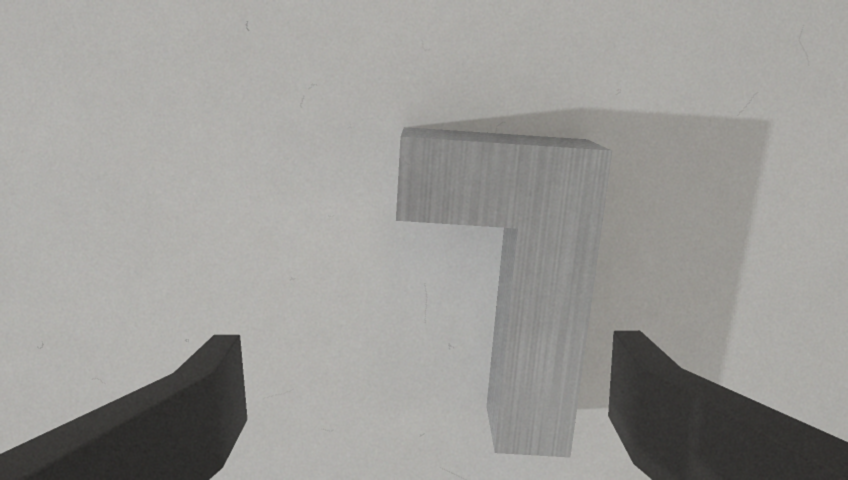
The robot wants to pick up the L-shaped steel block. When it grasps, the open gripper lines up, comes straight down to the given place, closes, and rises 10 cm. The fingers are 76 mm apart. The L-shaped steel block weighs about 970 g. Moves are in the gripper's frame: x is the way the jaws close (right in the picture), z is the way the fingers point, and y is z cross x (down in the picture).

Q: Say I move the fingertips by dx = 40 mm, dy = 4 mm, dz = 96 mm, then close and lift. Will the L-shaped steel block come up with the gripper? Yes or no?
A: Yes
